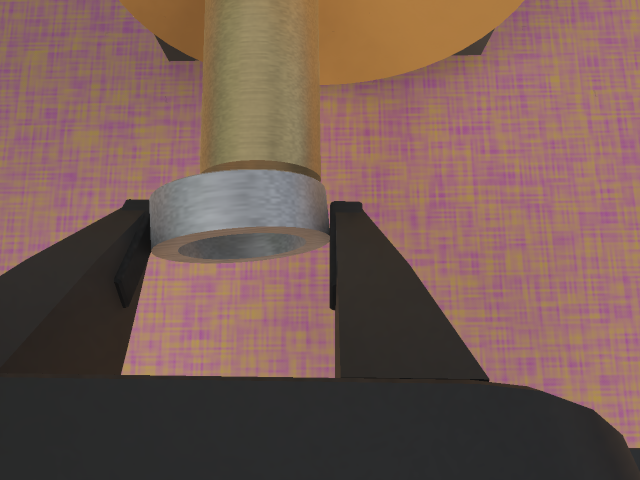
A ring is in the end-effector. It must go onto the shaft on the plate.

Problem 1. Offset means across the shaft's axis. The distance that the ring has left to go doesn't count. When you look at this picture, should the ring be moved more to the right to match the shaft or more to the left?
right
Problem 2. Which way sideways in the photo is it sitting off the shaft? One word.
left
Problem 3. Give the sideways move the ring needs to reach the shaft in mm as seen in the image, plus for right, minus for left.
+4 mm
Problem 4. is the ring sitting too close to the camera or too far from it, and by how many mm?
too far from the camera, 2 mm
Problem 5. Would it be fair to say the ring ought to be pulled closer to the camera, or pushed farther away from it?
pulled
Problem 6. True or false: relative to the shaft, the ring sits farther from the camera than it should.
True
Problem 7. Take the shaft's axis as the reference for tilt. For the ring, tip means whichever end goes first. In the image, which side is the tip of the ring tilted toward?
Left
